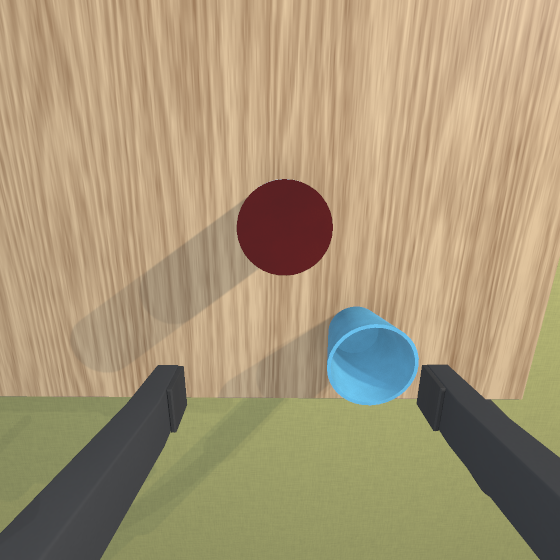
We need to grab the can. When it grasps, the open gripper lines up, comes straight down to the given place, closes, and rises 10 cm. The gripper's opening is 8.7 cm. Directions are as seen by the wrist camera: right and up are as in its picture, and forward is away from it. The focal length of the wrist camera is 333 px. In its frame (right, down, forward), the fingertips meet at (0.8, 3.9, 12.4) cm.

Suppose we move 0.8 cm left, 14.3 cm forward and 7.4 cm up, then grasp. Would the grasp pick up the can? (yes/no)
yes

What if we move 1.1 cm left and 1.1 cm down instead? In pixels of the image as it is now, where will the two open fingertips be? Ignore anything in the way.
(155, 416) and (388, 414)

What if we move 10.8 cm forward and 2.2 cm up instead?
(229, 305) and (354, 305)

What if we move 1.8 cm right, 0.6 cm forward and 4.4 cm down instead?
(237, 492) and (459, 490)
